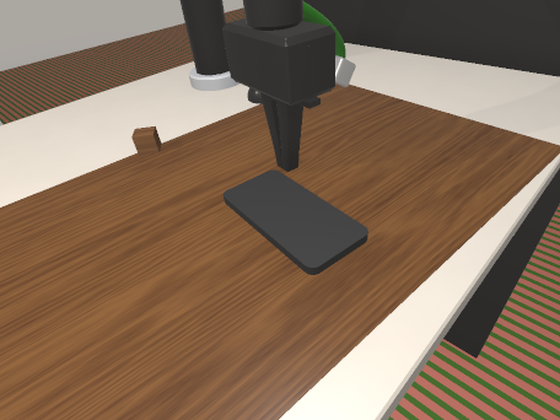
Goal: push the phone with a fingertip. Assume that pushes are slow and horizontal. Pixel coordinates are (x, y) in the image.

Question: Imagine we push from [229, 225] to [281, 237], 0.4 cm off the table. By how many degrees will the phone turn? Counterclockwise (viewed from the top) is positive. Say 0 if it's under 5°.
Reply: 9
